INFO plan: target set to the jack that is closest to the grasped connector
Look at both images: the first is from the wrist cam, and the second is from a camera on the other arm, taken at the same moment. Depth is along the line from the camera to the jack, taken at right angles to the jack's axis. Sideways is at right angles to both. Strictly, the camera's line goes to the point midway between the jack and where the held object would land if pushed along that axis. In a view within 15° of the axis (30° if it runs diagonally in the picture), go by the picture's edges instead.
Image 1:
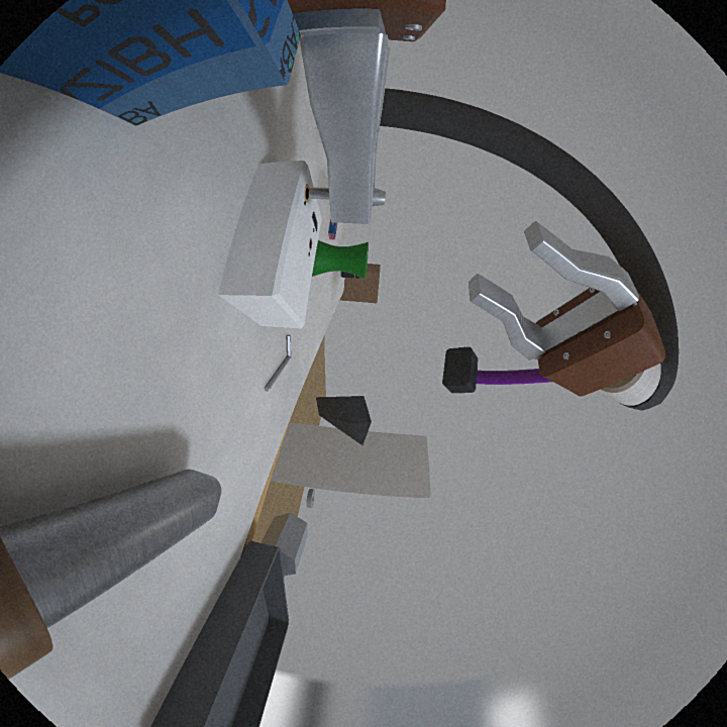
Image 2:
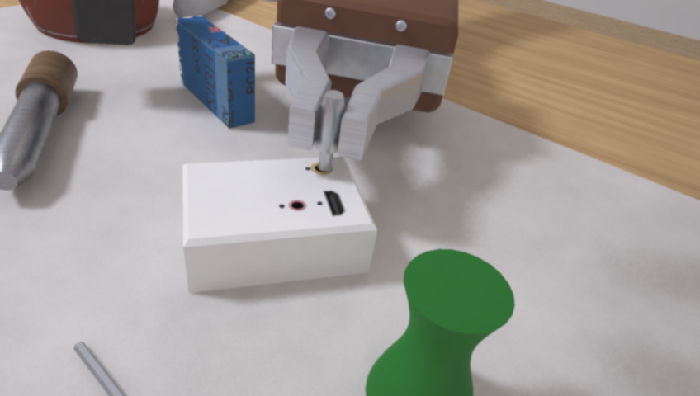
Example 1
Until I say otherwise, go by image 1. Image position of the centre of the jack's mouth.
(306, 193)
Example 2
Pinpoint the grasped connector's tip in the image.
(308, 192)
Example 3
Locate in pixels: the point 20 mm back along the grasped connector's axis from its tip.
(353, 195)
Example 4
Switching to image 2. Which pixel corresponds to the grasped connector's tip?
(324, 168)
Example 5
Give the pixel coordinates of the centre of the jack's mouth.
(321, 168)
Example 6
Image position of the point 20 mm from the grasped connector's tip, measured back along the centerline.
(330, 126)
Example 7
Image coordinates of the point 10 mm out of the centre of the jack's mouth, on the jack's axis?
(323, 147)
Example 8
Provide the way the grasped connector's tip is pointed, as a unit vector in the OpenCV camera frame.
[-0.14, 0.75, 0.65]
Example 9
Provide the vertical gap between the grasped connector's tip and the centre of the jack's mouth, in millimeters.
0
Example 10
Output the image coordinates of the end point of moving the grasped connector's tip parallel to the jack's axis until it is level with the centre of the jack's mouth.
(324, 169)
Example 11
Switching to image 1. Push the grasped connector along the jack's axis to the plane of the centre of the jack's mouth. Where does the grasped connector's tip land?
(307, 192)
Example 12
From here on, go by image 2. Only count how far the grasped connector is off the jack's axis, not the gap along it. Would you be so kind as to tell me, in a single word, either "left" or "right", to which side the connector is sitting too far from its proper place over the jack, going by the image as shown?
right
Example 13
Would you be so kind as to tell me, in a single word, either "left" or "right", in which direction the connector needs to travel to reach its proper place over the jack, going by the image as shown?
left
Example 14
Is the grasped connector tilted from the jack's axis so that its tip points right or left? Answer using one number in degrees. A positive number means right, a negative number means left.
-1
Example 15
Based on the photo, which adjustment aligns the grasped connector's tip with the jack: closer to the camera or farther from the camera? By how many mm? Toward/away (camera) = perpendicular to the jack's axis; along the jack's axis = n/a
0 mm
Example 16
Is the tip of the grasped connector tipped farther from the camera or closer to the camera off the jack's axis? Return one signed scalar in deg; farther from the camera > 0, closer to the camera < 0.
3
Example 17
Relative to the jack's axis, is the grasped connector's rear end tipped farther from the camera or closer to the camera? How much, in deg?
3° closer
